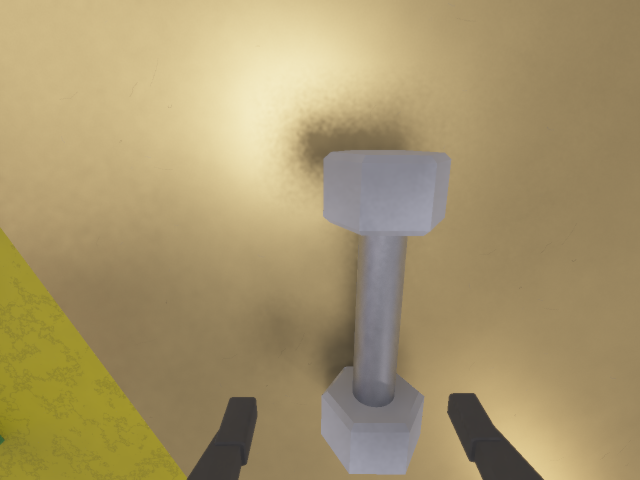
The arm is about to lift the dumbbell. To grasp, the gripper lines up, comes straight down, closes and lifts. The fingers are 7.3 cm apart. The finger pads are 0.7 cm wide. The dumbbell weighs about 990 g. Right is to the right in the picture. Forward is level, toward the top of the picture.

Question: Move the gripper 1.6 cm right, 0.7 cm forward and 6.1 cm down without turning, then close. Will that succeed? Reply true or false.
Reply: true

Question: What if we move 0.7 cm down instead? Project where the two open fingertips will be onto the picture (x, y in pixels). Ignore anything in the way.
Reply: [260, 393] and [441, 390]

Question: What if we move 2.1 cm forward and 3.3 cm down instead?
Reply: [267, 314] and [427, 311]

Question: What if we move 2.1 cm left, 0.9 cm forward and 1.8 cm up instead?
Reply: [180, 426] and [403, 422]

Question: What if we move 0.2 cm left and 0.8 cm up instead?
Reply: [247, 423] and [449, 420]

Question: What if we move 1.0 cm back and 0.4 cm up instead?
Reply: [256, 434] and [448, 431]

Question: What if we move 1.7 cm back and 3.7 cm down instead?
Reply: [271, 378] and [418, 376]

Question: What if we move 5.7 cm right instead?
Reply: [404, 406] and [595, 403]
